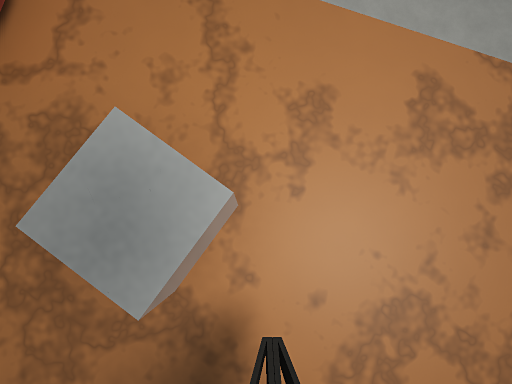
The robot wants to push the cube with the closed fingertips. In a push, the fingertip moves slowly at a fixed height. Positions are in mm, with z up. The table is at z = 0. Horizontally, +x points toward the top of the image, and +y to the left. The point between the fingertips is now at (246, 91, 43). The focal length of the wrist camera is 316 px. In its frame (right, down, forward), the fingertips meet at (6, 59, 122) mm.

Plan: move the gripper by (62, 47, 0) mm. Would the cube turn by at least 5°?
Yes.

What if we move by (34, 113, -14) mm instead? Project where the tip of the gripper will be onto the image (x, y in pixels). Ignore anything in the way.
(11, 253)
